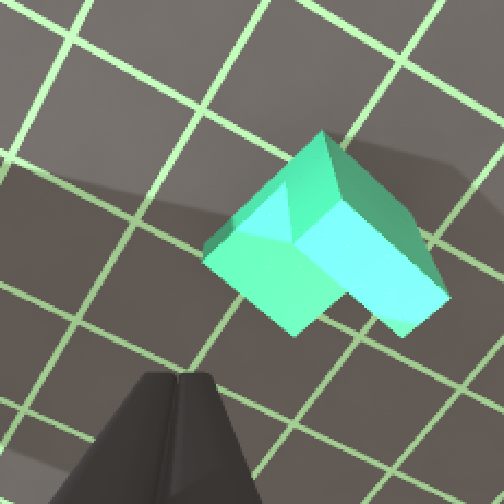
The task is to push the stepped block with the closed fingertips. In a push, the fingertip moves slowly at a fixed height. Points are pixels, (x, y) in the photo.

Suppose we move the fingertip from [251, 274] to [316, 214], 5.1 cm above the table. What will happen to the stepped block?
It slides, and turns clockwise by about 30° (seen from above).
